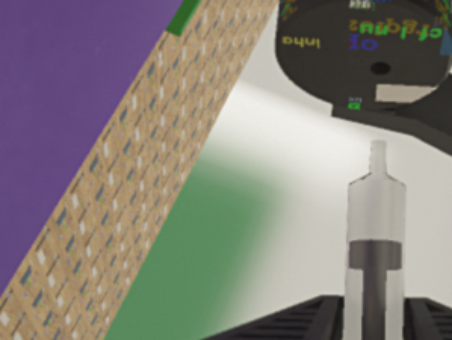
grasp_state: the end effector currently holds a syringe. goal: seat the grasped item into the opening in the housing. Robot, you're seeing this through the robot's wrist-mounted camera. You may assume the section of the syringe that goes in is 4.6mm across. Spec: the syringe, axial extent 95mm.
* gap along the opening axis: 20 mm
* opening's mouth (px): x=380, y=68
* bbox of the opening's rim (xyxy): [369, 61, 390, 75]
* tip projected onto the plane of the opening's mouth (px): x=380, y=75
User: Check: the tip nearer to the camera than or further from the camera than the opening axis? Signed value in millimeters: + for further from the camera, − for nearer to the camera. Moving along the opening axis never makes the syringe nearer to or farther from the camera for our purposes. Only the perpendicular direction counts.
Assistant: +3
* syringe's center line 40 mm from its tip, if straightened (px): x=374, y=294
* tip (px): x=378, y=141
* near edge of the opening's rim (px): x=380, y=61
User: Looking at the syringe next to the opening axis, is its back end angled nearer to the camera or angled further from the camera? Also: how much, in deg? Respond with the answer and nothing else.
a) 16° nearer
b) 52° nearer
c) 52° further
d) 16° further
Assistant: d
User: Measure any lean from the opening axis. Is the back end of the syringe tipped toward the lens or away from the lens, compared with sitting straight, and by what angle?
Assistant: Away from the lens, 16°
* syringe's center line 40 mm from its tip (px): x=374, y=304
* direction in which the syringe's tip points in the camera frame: [0.02, -0.98, 0.18]
